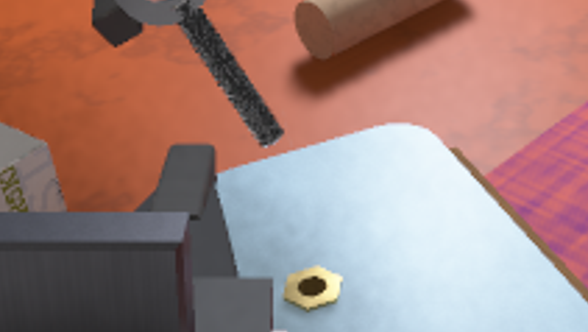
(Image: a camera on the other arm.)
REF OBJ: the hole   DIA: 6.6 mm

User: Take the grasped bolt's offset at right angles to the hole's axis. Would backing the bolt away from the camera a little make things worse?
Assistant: Yes
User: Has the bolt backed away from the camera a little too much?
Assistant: Yes
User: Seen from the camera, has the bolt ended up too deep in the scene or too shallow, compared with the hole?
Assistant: Too deep
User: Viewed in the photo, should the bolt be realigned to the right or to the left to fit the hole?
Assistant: Right
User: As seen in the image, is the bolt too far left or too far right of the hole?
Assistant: Too far left
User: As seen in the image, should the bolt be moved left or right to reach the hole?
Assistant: Right
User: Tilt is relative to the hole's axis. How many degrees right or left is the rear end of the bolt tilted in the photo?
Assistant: 25° left.
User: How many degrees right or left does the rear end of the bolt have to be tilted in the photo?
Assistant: 25° right.
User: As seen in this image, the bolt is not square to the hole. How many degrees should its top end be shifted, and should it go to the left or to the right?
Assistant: 25 degrees, to the right
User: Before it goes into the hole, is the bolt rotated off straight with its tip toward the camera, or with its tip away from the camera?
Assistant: It's rotated with its tip toward the camera.
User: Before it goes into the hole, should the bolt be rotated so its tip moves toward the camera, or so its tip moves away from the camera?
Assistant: It should be rotated so its tip moves away from the camera.
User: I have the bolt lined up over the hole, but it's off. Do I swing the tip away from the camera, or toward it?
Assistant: Away from the camera.
